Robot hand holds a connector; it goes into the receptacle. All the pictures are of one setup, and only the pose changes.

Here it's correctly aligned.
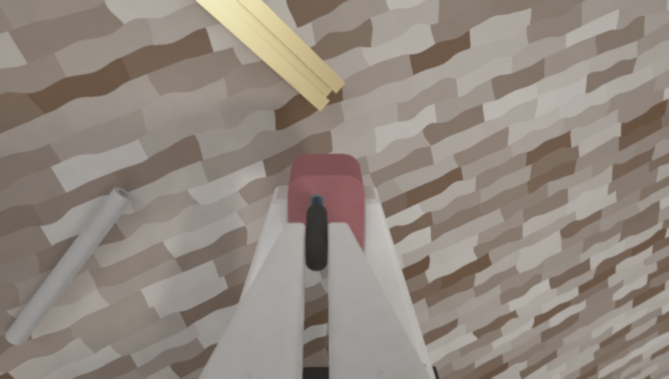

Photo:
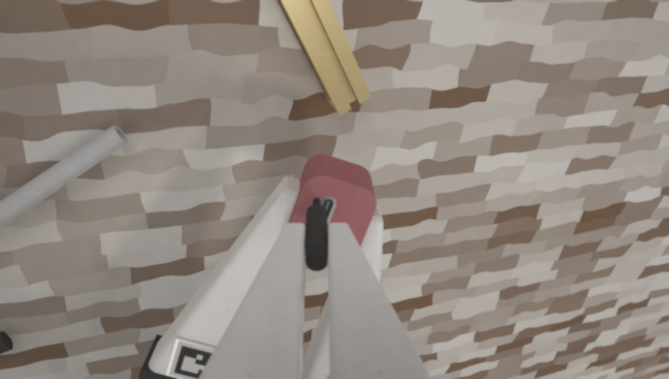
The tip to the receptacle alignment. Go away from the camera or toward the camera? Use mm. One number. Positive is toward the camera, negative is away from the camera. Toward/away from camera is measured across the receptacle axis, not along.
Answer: -1
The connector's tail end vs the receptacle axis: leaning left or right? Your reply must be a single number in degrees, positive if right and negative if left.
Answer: 0
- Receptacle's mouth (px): (325, 211)

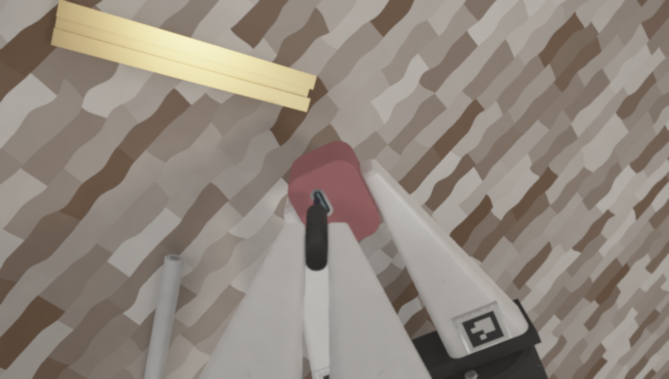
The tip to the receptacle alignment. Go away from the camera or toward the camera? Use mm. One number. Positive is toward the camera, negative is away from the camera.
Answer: -1
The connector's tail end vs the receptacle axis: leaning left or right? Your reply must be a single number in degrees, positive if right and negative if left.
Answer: 0
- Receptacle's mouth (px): (321, 202)

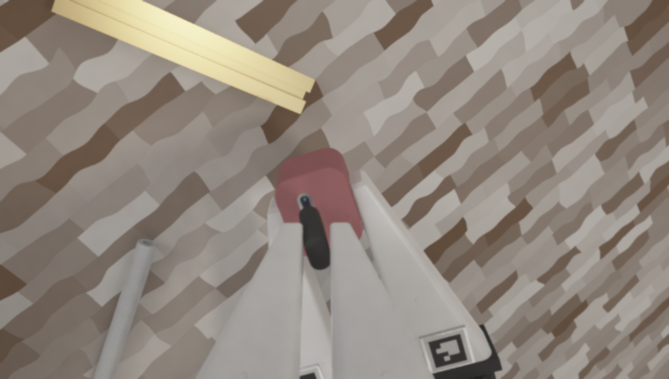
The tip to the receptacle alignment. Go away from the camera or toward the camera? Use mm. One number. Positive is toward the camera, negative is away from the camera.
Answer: -1
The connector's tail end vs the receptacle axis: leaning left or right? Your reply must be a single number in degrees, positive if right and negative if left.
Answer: 6
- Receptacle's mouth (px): (307, 207)

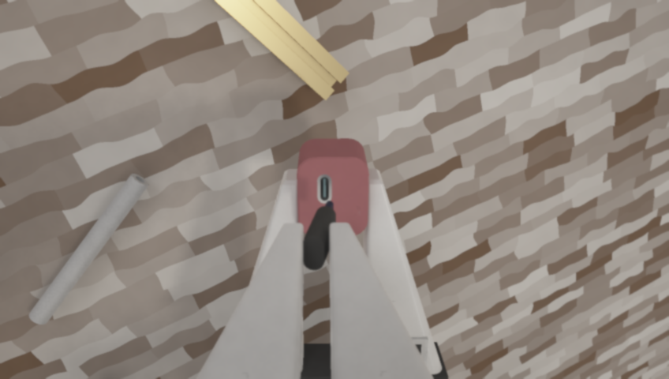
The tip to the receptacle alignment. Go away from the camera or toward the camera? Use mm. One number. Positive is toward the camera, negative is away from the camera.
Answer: 2
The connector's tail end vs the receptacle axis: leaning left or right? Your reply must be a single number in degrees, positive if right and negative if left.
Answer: -10
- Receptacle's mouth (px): (324, 189)

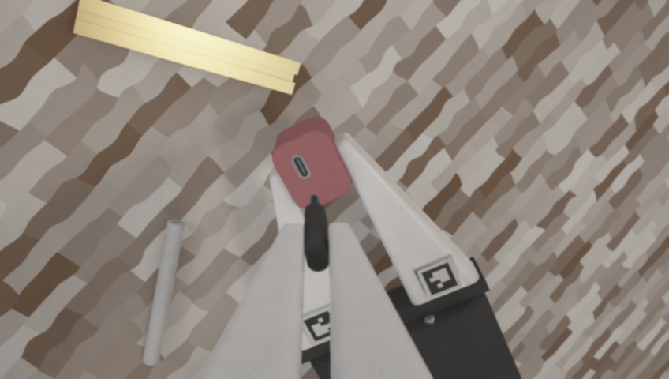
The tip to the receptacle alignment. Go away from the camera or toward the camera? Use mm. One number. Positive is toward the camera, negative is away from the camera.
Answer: -4
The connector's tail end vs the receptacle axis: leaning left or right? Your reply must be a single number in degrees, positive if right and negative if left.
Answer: 1
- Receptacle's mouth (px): (300, 166)

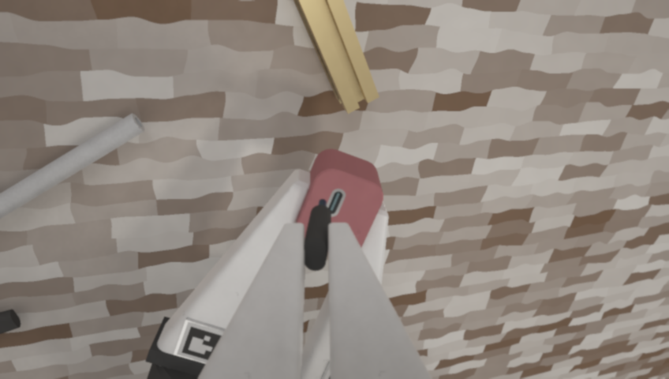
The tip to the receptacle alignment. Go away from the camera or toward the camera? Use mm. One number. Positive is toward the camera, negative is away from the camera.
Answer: -2
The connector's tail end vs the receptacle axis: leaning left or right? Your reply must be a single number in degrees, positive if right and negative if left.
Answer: -4
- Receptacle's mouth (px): (335, 202)

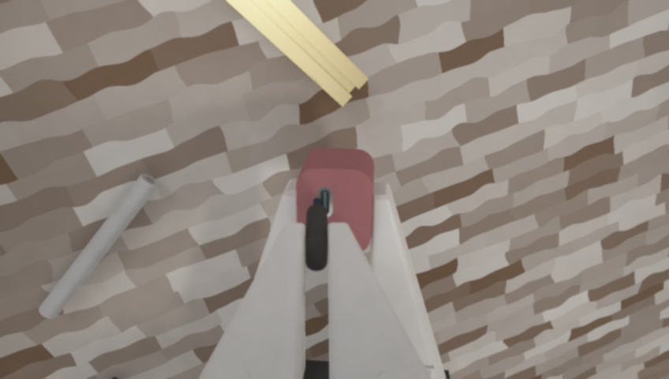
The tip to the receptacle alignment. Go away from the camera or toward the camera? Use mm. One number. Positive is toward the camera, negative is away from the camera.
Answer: 2
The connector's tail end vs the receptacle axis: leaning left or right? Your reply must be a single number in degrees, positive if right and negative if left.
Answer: 6
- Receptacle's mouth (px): (324, 202)
